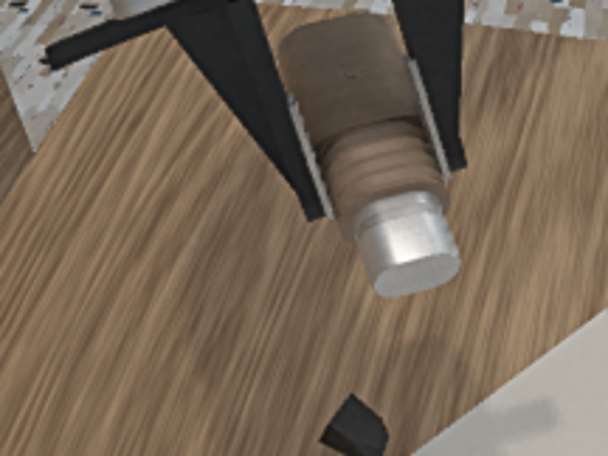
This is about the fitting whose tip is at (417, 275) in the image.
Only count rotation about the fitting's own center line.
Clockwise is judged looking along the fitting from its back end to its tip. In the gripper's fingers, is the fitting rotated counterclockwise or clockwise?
counterclockwise
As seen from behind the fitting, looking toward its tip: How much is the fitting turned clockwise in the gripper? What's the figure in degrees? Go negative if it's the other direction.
-9
